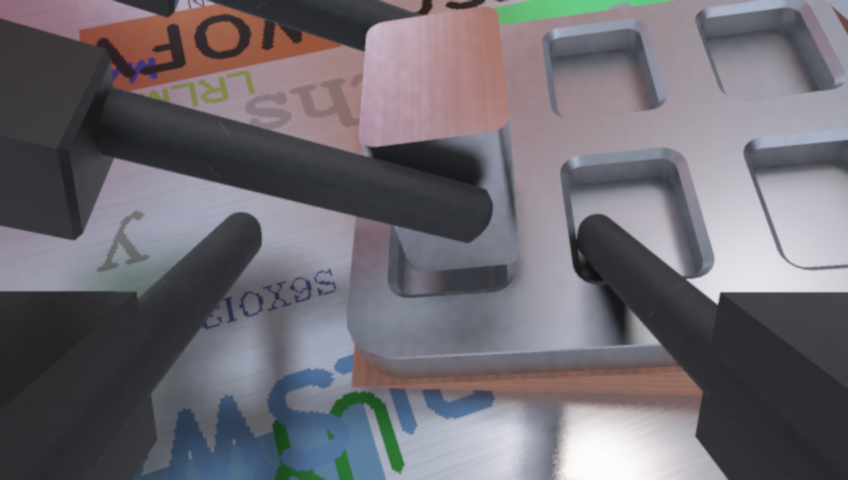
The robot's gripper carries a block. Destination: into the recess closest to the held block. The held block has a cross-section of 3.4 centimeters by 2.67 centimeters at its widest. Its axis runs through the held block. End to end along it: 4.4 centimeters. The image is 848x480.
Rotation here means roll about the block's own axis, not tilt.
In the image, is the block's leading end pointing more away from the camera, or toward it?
Away
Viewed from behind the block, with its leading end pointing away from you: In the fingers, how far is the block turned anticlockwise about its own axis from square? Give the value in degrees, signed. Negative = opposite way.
2
